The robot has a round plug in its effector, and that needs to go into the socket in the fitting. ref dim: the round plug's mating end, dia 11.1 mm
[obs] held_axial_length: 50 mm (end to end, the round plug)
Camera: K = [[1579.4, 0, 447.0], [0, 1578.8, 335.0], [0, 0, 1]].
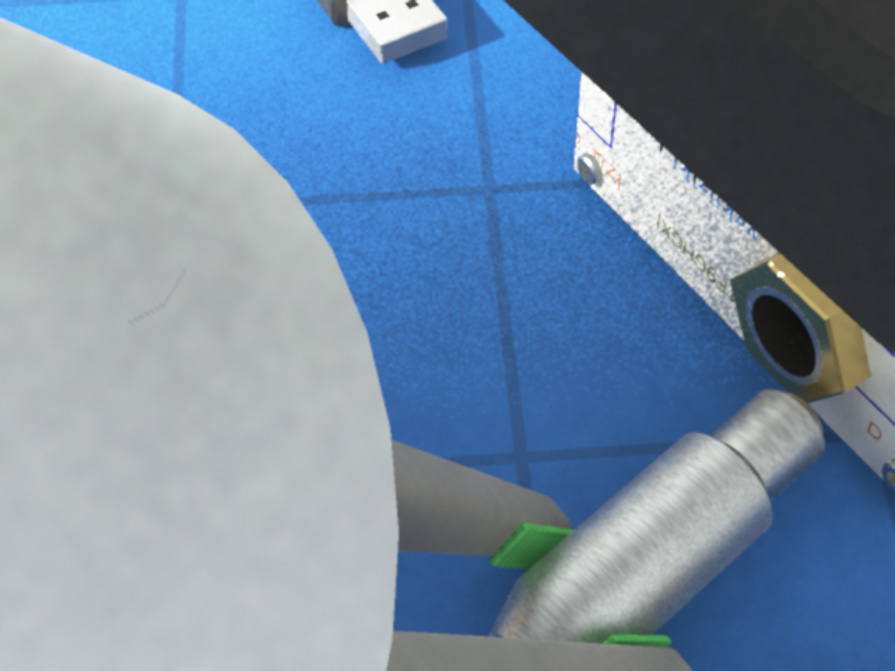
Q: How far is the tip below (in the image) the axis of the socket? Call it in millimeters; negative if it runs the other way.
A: 9.6

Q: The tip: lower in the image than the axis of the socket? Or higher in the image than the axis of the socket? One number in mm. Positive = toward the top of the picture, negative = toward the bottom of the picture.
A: -9.6

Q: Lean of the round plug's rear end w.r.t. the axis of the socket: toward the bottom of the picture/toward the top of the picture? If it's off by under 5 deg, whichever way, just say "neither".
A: down

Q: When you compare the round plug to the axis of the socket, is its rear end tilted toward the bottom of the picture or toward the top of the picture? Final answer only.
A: down

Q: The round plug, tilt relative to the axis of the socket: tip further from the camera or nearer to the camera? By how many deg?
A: 1.3 deg further

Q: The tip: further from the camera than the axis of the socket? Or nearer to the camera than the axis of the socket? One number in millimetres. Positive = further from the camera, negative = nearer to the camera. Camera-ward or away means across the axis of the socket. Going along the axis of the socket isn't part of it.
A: 4.9

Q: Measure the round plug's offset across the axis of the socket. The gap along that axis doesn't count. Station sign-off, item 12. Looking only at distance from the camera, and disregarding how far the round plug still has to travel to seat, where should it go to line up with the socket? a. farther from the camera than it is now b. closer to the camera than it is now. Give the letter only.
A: b

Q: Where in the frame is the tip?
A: x=798, y=416

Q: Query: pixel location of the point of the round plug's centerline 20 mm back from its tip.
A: x=692, y=511

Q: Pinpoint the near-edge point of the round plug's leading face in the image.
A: x=812, y=409
